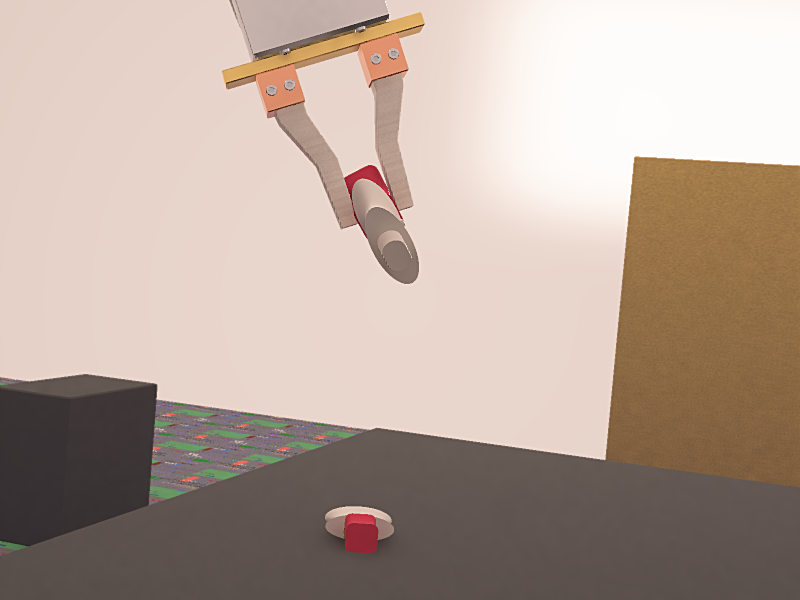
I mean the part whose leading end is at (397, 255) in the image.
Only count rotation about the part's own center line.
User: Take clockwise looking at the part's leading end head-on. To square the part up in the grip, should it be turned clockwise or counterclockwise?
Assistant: clockwise

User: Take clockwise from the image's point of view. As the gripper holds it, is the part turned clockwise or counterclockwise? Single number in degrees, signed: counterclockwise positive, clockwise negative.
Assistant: +13
